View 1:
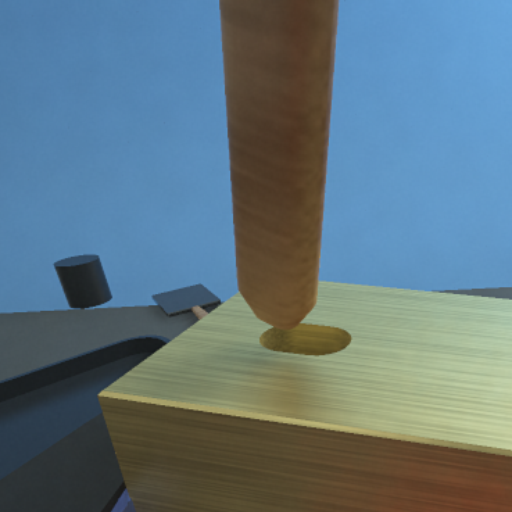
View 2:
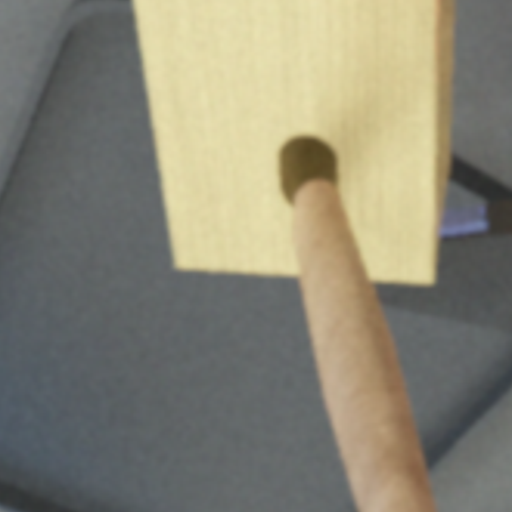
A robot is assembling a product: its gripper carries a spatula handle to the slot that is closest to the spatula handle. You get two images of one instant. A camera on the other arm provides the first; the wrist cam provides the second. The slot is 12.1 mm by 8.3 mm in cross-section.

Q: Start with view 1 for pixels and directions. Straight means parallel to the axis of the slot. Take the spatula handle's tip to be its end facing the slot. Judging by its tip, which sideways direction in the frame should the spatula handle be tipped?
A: Right
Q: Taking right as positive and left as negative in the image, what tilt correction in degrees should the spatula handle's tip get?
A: 5°
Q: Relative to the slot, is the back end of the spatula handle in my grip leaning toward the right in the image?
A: Yes
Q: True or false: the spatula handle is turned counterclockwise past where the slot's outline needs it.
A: False
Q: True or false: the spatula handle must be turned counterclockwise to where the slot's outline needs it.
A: True
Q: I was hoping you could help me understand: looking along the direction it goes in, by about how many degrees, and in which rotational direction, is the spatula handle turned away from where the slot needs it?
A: 11° clockwise
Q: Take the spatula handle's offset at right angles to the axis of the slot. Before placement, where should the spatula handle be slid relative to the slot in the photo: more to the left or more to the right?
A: It should be slid more to the right.
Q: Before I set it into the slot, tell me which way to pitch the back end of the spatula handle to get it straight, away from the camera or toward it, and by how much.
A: Away from the camera by 19°
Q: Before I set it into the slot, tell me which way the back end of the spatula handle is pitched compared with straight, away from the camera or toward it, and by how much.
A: Toward the camera by 19°
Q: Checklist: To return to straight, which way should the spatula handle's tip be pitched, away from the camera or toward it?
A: The tip should be pitched 19° toward the camera.
